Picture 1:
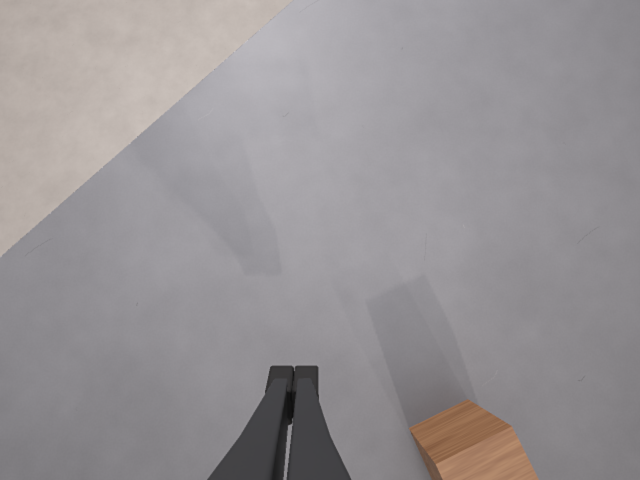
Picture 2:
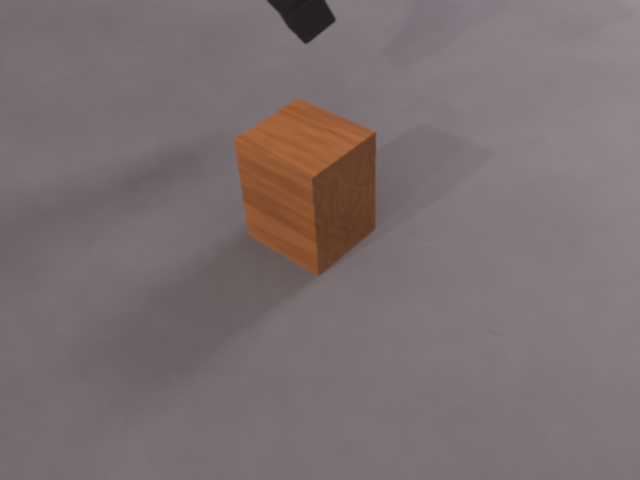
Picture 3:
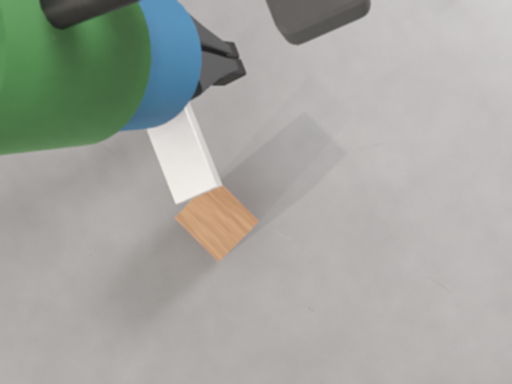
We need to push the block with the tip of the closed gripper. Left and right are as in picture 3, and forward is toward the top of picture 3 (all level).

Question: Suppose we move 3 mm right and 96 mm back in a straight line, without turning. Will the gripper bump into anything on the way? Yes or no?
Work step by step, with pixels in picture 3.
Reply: Path of the gripper's tip: [228, 64] to [234, 238]
Height above the table: 39 mm to 39 mm
After 53 mm, a finger hits the block at [218, 181].
Answer: Yes
